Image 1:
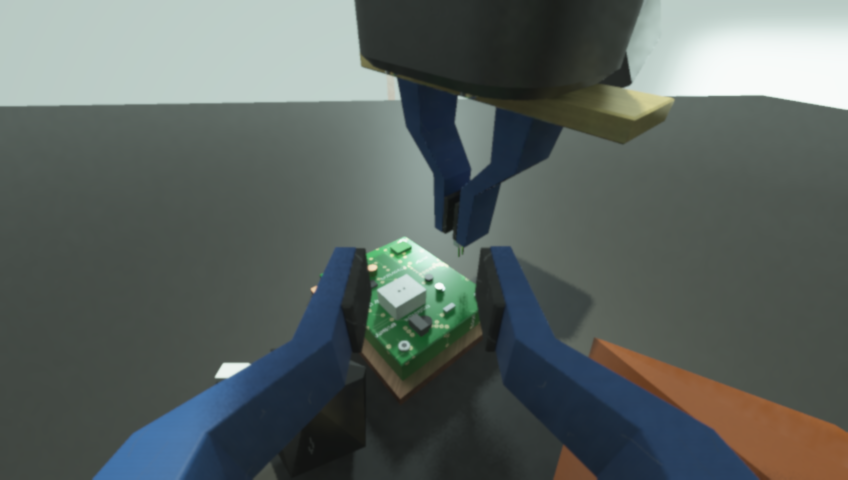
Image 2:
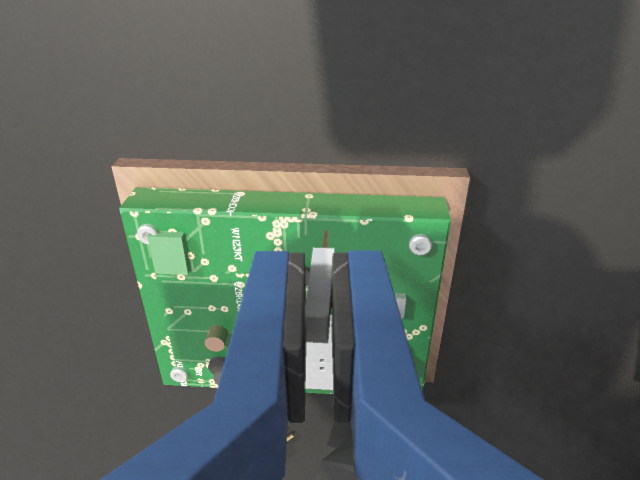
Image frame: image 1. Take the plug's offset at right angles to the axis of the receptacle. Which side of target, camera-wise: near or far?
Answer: Far.
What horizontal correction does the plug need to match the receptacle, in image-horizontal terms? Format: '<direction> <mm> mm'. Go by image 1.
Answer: left 26.5 mm
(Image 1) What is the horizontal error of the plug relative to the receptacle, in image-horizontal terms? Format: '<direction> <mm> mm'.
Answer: right 26.5 mm
